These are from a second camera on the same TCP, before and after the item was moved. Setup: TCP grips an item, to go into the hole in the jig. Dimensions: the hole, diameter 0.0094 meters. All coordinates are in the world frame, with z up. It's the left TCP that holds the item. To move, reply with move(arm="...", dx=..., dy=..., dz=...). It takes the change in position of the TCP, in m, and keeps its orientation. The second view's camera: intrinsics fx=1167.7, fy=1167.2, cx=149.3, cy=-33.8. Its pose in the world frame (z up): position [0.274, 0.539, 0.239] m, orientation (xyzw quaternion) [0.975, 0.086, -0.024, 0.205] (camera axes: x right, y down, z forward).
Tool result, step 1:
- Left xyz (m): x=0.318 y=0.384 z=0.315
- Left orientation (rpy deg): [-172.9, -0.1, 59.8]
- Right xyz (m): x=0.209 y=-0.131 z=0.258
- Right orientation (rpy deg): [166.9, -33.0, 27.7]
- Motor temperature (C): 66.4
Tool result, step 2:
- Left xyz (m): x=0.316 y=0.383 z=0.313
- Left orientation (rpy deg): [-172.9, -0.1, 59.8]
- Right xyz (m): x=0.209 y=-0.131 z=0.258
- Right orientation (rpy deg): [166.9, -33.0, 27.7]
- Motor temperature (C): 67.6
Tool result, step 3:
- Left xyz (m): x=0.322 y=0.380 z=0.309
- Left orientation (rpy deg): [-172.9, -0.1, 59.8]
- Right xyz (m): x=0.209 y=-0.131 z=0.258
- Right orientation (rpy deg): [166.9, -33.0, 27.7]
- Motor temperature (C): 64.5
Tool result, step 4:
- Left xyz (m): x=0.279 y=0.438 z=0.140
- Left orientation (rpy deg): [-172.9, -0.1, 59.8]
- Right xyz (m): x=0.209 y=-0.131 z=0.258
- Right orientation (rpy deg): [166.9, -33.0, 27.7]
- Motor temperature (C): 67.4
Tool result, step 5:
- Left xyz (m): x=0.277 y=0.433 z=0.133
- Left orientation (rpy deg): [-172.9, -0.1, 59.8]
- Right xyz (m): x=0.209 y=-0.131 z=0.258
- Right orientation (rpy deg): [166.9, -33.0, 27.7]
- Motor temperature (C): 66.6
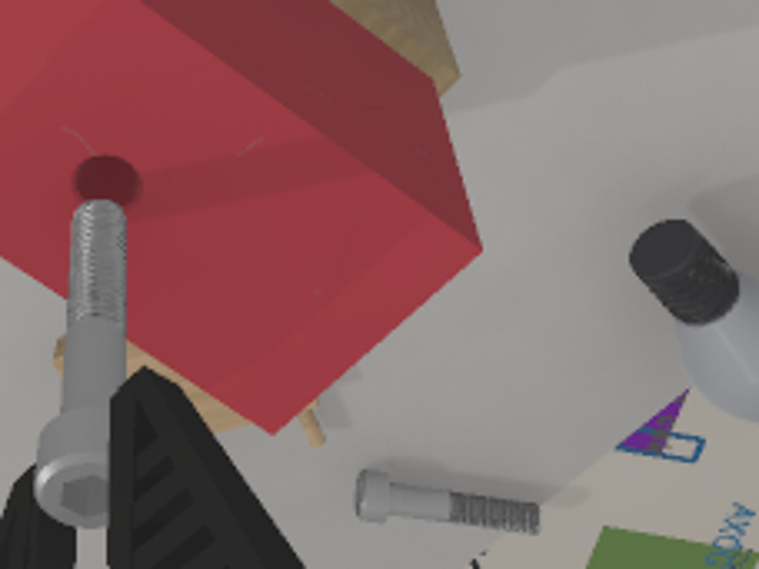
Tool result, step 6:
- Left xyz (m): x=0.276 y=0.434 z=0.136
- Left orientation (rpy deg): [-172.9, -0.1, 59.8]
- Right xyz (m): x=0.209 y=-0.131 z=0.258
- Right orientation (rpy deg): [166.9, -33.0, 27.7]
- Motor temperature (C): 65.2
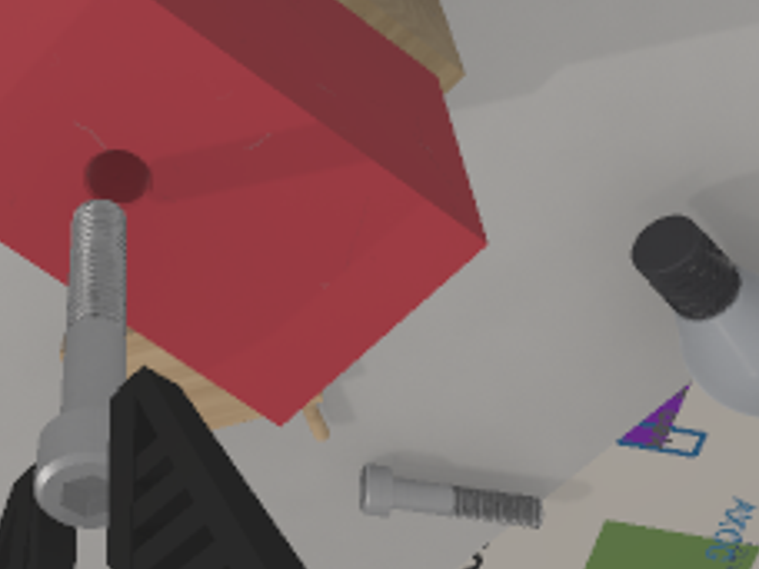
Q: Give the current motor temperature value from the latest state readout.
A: 65.2 C
